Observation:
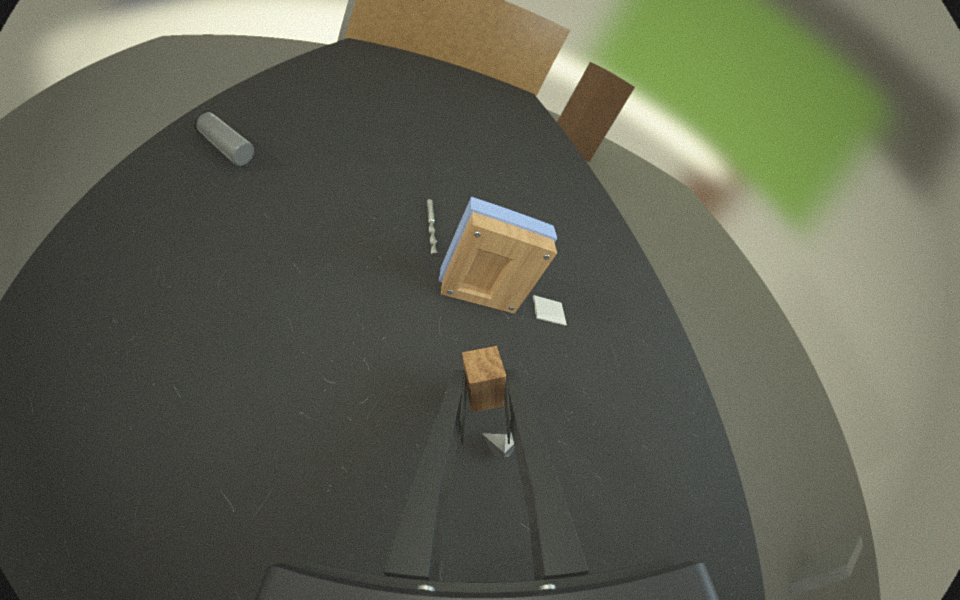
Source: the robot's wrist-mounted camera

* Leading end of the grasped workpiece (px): [479, 366]
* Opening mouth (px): [484, 275]
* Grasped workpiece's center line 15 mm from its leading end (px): [485, 387]
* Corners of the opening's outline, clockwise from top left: [479, 251], [511, 261], [489, 297], [460, 289]
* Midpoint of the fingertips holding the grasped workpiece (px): [485, 381]
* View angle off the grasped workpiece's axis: 56°
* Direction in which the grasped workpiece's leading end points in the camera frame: [-0.22, -0.68, 0.70]
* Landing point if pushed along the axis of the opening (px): [479, 280]
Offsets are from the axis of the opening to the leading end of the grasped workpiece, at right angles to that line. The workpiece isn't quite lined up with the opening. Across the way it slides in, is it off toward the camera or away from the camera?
away
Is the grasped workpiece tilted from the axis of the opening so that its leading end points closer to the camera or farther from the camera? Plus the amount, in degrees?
3° farther
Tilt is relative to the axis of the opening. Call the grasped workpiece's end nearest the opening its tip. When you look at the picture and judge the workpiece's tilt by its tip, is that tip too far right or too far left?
The tip is too far left.
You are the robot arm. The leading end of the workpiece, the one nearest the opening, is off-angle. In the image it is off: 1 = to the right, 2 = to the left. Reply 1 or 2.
2
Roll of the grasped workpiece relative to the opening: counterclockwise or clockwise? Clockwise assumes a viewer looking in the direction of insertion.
Counterclockwise
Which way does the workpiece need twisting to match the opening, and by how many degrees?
Clockwise, 22°
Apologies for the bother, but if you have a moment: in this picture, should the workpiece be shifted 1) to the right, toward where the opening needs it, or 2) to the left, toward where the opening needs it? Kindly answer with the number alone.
1
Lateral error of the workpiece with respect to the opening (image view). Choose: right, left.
Left
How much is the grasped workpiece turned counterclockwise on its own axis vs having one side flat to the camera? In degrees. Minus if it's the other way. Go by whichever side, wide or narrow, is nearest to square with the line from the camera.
-7
